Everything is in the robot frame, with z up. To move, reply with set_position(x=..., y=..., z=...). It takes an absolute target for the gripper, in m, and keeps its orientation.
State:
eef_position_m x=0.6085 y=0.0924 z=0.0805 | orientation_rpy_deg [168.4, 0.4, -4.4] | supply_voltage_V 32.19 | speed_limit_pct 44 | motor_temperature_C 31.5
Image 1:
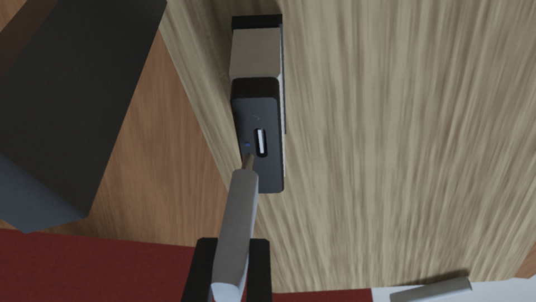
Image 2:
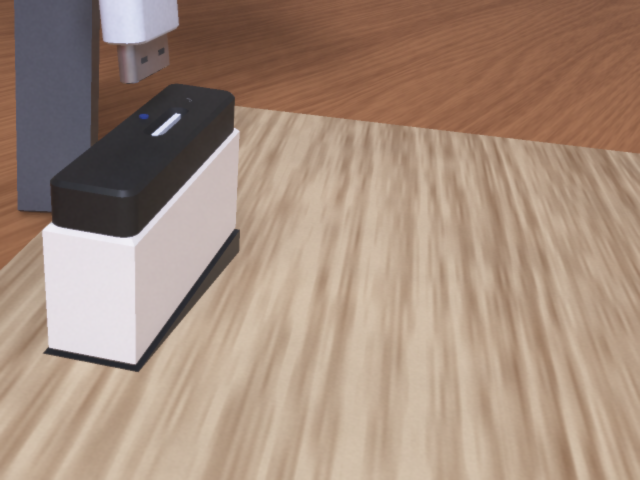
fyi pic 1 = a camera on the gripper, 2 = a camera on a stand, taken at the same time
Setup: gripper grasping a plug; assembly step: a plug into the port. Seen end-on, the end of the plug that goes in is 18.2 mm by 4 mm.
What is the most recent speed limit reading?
44%
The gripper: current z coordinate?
0.0805
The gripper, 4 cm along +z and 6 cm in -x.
set_position(x=0.5485, y=0.0924, z=0.1205)
